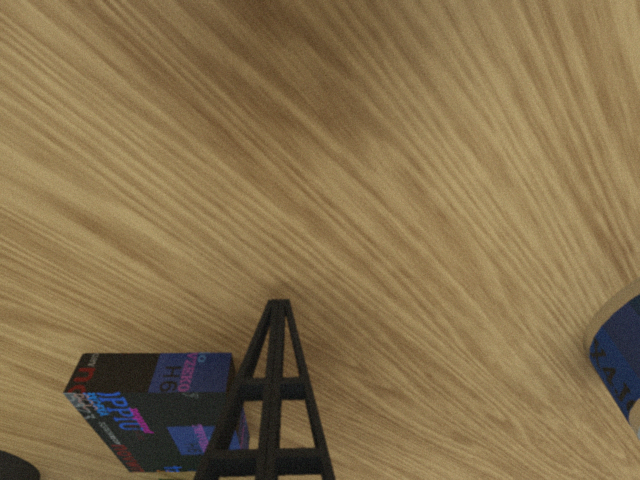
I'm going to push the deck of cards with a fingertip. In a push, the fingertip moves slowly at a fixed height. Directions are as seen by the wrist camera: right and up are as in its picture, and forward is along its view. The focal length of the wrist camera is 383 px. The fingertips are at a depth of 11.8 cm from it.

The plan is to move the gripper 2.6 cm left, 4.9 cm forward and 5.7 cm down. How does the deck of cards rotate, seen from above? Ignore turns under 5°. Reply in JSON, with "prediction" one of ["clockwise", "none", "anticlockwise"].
{"prediction": "none"}

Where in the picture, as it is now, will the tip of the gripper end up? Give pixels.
(231, 415)

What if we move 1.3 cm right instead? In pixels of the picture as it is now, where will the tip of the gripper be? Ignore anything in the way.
(322, 304)

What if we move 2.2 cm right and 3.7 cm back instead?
(365, 333)

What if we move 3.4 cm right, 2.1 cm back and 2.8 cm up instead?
(404, 207)

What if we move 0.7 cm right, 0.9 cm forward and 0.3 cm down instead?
(302, 307)

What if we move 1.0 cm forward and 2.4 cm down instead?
(282, 372)
